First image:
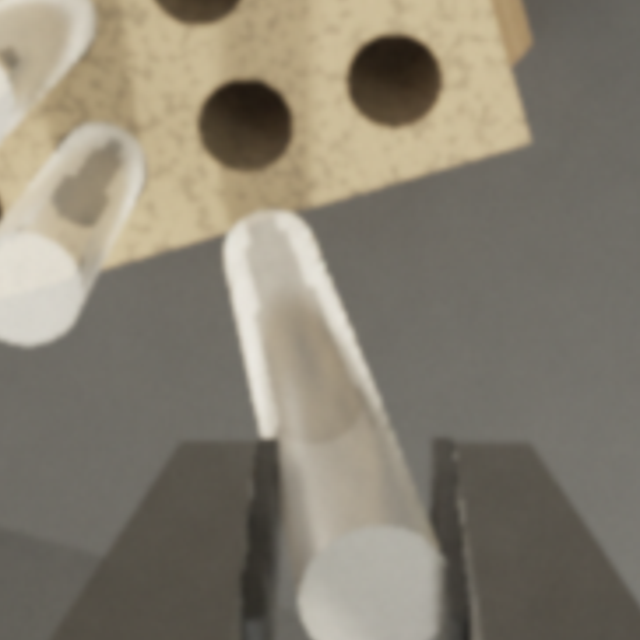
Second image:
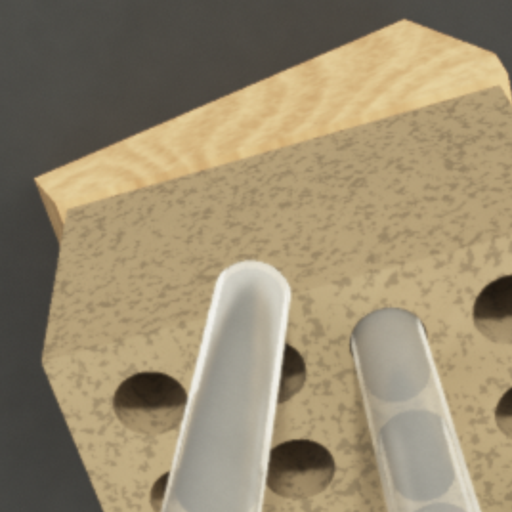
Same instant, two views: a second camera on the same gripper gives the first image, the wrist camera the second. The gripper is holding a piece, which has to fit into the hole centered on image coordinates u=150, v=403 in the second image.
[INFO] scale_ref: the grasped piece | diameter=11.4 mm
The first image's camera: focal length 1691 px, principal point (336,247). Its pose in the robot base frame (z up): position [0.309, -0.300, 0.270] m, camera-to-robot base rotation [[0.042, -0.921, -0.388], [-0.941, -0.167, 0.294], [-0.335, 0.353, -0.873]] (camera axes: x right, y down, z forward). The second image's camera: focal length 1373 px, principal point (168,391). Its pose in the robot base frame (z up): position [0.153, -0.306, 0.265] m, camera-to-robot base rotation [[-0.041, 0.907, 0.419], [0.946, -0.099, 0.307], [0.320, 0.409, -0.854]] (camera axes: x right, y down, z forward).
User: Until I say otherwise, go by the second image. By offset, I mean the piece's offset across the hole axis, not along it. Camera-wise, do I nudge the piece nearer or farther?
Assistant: farther
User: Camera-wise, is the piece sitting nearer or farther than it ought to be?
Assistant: nearer
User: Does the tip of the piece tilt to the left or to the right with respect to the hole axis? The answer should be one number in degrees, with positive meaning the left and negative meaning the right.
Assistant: -8
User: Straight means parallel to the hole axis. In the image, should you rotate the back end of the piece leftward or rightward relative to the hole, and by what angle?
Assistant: Rightward, 8°
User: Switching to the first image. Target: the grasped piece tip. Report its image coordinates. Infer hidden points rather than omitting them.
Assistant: (269,251)
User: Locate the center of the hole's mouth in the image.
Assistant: (394,81)
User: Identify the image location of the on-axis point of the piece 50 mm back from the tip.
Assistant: (313,393)
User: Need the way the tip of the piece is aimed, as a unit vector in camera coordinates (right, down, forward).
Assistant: [-0.12, -0.27, 0.95]
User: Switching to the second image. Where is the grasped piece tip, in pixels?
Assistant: (252,292)
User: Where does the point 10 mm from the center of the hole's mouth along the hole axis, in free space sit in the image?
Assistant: (149,438)
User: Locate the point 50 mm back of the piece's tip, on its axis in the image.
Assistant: (216,484)
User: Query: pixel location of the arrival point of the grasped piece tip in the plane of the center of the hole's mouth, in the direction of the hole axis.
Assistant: (252,284)
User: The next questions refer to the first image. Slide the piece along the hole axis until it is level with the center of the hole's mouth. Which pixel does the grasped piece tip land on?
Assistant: (270,246)
